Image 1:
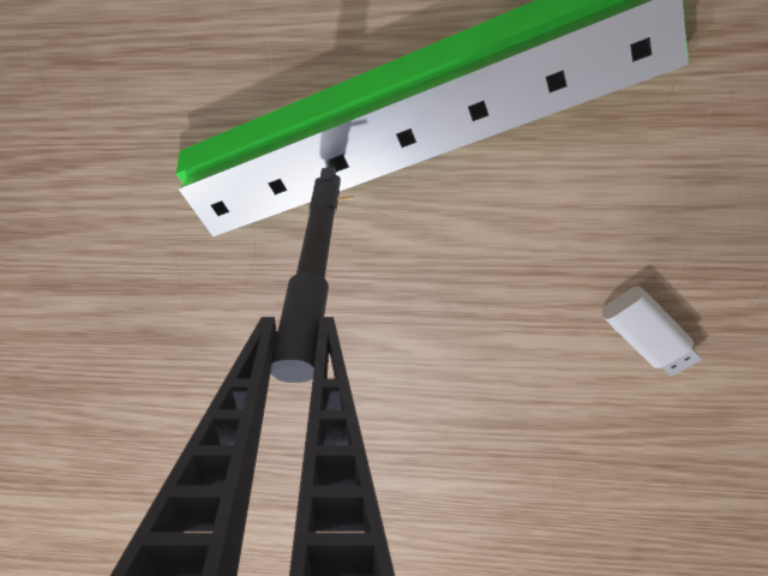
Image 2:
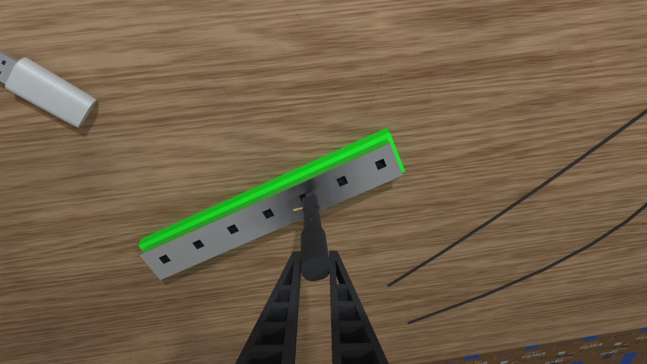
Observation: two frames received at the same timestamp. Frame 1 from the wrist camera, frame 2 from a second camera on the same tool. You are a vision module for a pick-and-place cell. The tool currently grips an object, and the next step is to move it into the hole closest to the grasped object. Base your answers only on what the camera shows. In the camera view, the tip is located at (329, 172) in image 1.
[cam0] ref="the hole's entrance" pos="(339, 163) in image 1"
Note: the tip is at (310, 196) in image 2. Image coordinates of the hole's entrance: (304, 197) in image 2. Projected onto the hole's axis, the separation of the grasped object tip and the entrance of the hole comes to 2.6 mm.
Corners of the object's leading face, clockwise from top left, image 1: (321, 167), (334, 165), (337, 176), (324, 178)
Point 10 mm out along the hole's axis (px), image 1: (336, 177)
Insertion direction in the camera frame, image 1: [0.06, -0.64, 0.77]
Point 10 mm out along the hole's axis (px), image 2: (305, 205)
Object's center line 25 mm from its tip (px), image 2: (311, 212)
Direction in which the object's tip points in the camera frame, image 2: [-0.06, -0.30, 0.95]
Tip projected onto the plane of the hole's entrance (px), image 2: (310, 194)
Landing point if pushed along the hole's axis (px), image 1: (330, 168)
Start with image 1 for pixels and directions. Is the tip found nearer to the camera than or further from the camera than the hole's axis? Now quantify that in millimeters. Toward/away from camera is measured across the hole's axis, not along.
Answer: 2.9 mm further
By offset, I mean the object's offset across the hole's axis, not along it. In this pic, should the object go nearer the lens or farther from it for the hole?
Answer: Nearer
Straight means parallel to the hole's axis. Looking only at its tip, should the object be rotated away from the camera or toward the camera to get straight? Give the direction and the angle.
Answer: Away from the camera, 7.2°
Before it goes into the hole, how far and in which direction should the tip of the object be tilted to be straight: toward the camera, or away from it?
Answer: 7.2° away from the camera
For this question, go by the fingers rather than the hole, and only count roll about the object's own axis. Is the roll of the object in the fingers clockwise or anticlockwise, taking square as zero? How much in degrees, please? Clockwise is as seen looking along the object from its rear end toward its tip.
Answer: 11.8° anticlockwise
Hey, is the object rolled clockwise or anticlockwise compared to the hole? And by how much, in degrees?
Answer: 12.2° clockwise
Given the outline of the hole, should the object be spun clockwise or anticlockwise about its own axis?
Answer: Anticlockwise
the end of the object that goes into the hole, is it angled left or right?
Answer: left
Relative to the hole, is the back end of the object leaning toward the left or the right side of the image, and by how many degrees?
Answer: Toward the right side, 1.7 degrees
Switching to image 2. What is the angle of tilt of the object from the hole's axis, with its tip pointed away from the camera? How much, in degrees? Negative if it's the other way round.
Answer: +7.4
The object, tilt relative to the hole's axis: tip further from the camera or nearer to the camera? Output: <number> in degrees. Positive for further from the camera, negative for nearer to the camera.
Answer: +7.4
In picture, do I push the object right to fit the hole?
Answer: No
